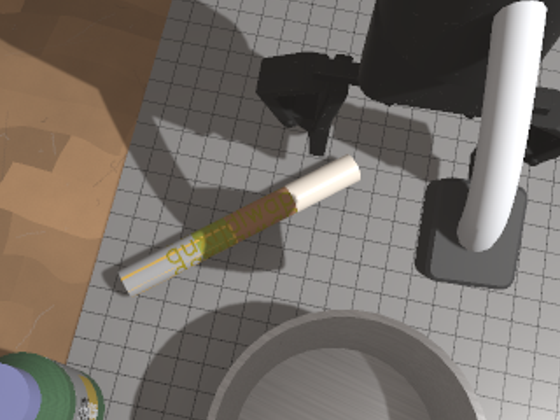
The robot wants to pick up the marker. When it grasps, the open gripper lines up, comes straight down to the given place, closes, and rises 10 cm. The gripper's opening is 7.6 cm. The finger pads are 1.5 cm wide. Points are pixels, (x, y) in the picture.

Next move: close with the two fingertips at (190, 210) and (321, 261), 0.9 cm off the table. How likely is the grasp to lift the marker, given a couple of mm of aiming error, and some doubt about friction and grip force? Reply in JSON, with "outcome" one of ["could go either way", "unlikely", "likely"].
{"outcome": "could go either way"}
